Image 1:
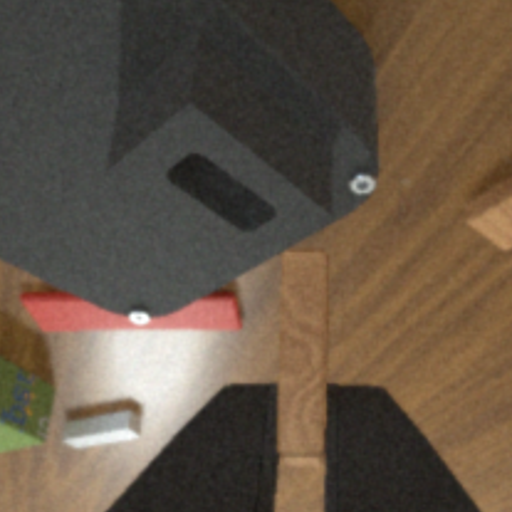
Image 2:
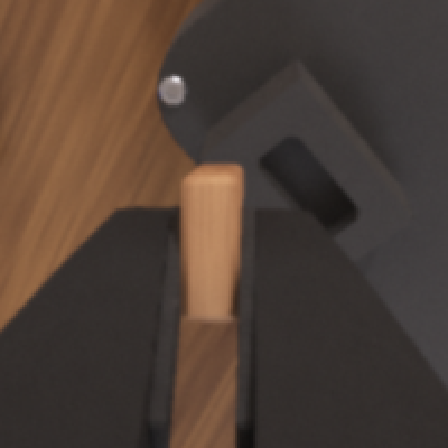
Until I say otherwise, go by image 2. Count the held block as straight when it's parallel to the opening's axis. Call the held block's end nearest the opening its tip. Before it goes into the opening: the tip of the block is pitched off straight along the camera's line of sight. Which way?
Away from the lens

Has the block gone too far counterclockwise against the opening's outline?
No

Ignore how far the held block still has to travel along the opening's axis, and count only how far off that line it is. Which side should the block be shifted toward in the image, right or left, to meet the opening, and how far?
Right, 12.3 mm

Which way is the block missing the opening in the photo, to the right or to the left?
It's missing it to the left.

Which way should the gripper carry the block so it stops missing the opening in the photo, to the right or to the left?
It should carry it to the right.
